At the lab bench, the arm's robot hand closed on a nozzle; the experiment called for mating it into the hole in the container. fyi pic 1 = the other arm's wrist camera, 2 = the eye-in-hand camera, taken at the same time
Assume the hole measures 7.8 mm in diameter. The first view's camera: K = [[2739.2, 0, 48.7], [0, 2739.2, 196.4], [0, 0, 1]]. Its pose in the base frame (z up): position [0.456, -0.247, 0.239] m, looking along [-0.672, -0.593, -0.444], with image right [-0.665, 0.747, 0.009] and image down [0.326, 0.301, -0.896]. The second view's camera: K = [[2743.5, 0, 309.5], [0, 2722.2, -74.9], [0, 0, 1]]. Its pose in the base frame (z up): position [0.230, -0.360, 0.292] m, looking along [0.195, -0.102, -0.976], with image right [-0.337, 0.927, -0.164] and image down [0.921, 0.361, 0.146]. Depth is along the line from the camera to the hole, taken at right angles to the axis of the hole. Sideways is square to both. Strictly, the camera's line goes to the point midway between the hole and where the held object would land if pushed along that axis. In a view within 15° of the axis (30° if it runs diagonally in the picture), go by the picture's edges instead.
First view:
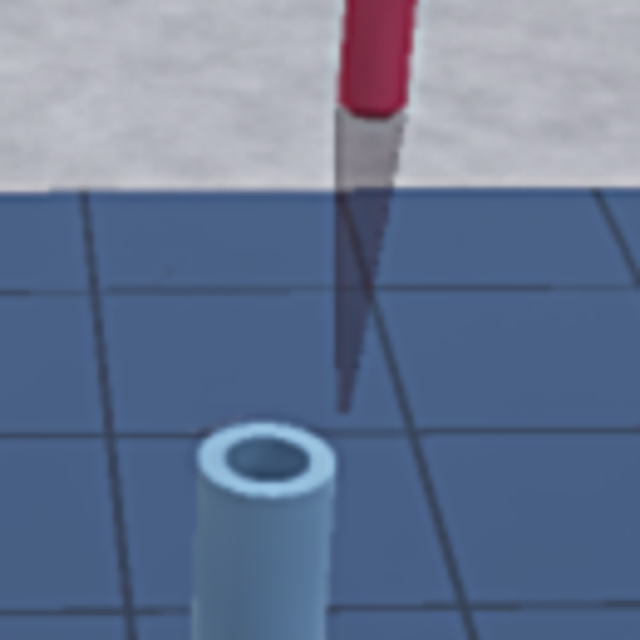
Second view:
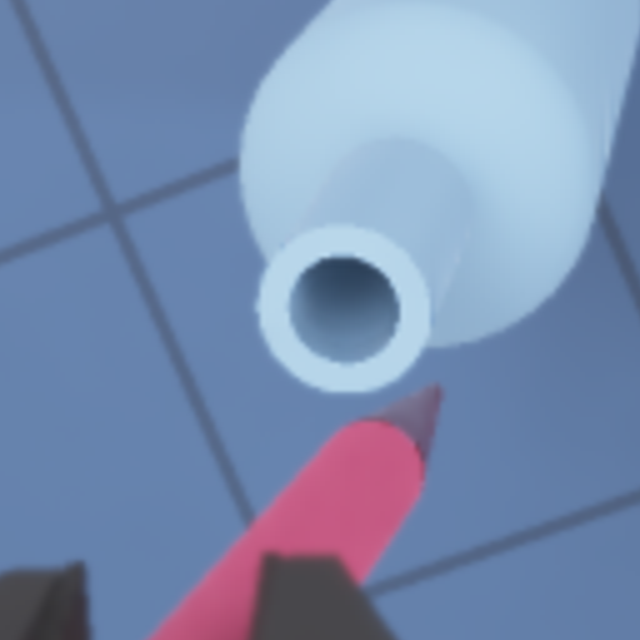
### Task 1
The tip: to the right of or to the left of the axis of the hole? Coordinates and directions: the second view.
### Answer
Right
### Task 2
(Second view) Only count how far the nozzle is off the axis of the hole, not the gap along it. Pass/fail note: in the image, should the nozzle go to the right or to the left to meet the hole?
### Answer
To the left
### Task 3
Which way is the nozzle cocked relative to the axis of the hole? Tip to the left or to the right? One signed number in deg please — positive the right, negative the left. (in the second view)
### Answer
4
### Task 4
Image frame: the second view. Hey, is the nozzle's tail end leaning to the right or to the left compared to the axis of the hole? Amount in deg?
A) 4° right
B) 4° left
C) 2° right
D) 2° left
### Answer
B
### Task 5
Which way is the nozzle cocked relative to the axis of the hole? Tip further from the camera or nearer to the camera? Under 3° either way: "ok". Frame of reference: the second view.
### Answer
Further
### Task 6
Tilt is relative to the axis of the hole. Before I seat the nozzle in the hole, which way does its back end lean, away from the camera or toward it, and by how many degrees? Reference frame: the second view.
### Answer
Toward the camera, by 8 degrees.
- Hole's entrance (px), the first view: [267, 459]
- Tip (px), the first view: [342, 412]
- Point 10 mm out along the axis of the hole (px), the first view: [272, 359]
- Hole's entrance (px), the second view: [343, 309]
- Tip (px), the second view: [434, 391]
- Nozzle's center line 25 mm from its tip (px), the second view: [377, 465]
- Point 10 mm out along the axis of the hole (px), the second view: [320, 353]
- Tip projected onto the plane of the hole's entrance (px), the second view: [448, 355]
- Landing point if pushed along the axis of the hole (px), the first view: [337, 492]
